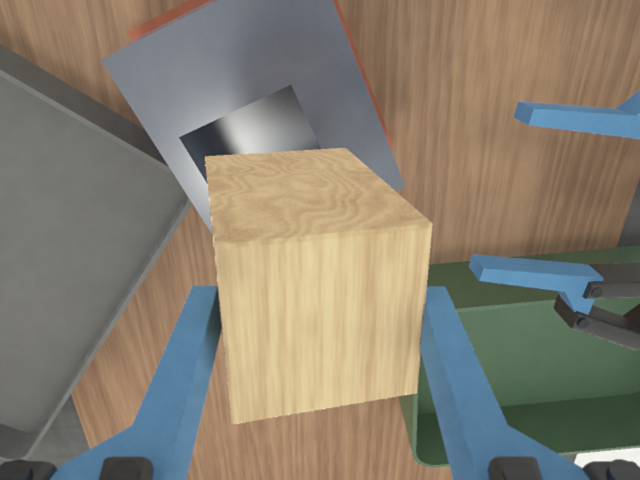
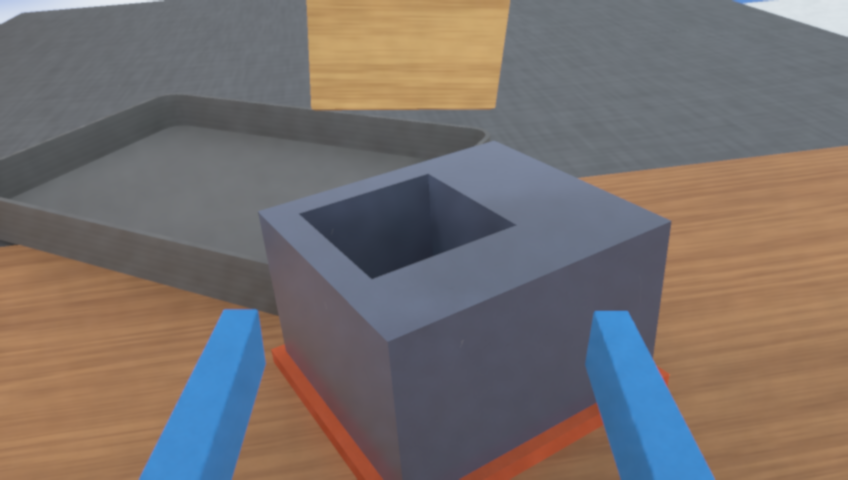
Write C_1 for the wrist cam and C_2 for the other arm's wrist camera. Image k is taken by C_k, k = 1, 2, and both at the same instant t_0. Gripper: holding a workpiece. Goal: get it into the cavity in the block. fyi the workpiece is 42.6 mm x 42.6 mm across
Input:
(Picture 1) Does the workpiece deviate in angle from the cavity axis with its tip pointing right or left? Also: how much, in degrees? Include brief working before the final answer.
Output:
Tip at x=279, y=217
50 mm back along its center line: x=313, y=293
If it were straight, that would be at x=276, y=314
The difference has a component of 34.5 px right
At about 4.28 px/mm, that's 34.5 / 4.28 = 8.1 mm
Its back end leans asin(8.1 / 50) = 9° that way, so its tip points left
=> left, 9°
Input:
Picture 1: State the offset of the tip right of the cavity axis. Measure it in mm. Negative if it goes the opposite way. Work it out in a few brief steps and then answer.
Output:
Tip at x=279, y=217, cavity at x=262, y=165
Gap along the axis ≈ 46.0 mm
Pushed straight in, it lands at x=280, y=164
Its miss has a component of 18.1 px right
Scale that way ≈ 2.53 px/mm
Offset = 18.1 / 2.53 = 7.2 mm
=> 7.2
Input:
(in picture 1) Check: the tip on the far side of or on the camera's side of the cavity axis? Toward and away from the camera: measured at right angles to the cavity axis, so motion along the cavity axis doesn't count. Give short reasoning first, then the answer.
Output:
Picture 1: tip at x=279, y=217, cavity at x=262, y=165
Picture 2: tip at x=395, y=71, cavity at x=403, y=219
Let g be the gap along the axis, d the offset away from picture 1's camera, and s the offset to the right in picture 1
s ≈ 7.2 mm
In picture 1 it looks 15.5 mm out along the axis: 0.37 g + 0.93 d - 0.04 s = 15.5
In picture 2 it looks 37.6 mm out along the axis: 0.89 g + 0.01 d - 0.46 s = 37.6
Solving: g = 46.0 mm, d = -1.3 mm
=> camera's side
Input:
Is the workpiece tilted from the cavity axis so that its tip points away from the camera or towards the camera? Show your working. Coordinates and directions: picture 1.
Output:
Tip at x=279, y=217
50 mm back along its center line: x=313, y=293
If it were straight, that would be at x=276, y=314
The difference has a component of 20.1 px towards the camera
At about 3.47 px/mm, that's 20.1 / 3.47 = 5.8 mm
Its back end leans asin(5.8 / 50) = 7° that way, so its tip points away from the camera
=> away
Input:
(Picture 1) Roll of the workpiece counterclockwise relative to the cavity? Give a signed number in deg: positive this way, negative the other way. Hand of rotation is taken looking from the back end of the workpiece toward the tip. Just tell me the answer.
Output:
-24
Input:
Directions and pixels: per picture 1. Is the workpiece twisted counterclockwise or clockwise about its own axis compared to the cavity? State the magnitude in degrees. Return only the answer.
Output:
clockwise, 24°
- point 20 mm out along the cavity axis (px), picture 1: x=260, y=185
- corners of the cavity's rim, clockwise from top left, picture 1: x=178, y=137, x=291, y=84, x=340, y=191, x=238, y=235
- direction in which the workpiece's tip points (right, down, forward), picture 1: [-0.23, -0.40, 0.89]
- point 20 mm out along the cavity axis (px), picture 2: x=398, y=156
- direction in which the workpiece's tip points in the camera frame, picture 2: [-0.07, 0.78, 0.63]
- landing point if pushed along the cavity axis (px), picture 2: x=408, y=230
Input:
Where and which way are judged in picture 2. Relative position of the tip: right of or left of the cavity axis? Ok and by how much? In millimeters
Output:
right, 1.0 mm
